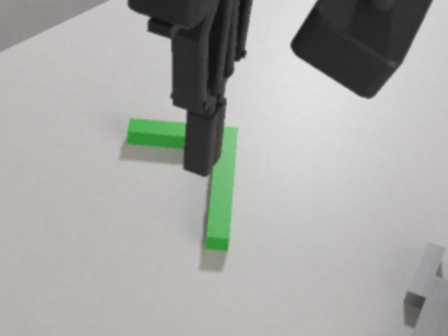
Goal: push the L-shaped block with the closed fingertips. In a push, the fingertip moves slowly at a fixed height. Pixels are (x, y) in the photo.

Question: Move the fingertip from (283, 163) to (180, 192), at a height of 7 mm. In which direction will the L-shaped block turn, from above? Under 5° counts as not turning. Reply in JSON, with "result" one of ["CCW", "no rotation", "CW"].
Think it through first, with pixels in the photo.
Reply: In the photo, it goes mostly left.
The center of mass is at (203, 165).
The push's line passes below the center of mass.
Pushing left, below the center of mass, turns it clockwise.
Answer: {"result": "CW"}
